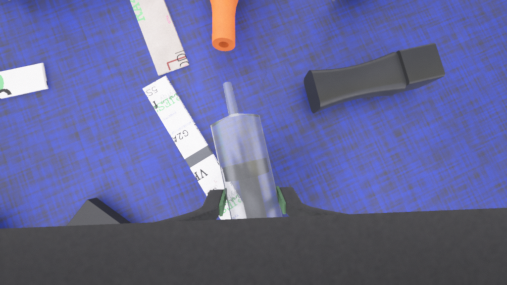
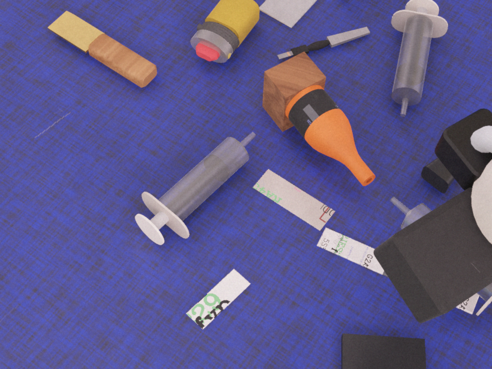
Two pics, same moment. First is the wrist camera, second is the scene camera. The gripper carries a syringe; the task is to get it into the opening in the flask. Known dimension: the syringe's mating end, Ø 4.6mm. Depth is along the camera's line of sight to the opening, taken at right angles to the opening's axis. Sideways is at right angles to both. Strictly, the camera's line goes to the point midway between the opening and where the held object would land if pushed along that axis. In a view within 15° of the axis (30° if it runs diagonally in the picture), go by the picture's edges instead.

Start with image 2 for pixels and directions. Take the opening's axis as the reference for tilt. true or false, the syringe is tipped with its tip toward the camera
true
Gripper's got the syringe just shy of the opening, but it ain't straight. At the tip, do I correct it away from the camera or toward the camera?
Away
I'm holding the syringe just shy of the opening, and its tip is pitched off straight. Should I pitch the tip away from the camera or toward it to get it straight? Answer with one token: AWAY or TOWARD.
AWAY
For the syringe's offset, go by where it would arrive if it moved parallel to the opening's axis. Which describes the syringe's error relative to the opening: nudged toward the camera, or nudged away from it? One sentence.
It's nudged toward the camera.
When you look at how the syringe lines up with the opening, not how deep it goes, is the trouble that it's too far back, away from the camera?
No
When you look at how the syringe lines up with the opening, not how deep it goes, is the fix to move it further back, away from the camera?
Yes
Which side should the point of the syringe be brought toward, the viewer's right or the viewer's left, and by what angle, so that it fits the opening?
The viewer's right, 10°
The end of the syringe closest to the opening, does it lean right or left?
It leans left.
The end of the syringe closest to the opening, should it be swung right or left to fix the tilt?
It should be swung right.
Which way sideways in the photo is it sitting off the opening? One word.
right
